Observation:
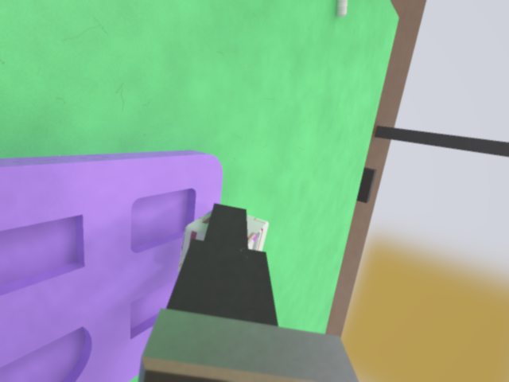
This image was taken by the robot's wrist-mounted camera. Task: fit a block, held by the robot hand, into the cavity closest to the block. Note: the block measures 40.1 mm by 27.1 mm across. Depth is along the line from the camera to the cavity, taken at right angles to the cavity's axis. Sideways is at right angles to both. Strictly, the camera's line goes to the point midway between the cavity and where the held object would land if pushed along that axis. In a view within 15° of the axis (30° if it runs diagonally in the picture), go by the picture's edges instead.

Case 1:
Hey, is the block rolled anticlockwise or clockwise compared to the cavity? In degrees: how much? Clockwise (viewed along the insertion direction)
clockwise, 2 deg

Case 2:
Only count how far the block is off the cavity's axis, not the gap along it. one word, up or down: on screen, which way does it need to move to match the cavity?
up

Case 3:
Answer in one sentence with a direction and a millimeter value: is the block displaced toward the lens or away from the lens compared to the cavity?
It is displaced 4 mm away from the lens.

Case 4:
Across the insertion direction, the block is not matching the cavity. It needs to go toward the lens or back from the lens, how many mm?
Toward the lens, 4 mm.

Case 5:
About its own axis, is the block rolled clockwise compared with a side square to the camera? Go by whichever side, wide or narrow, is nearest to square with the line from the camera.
no

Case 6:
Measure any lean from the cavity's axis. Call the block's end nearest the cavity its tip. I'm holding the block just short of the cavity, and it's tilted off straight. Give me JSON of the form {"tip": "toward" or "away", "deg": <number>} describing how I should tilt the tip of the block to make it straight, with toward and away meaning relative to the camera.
{"tip": "away", "deg": 18}

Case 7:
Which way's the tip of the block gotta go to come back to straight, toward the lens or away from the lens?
Away
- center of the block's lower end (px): (199, 236)
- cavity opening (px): (166, 218)
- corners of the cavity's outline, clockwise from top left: (131, 199), (196, 187), (193, 233), (130, 255)
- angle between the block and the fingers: 70 deg
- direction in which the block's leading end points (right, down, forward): [-0.93, -0.28, 0.25]
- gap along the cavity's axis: 25 mm
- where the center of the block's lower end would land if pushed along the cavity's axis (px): (170, 222)
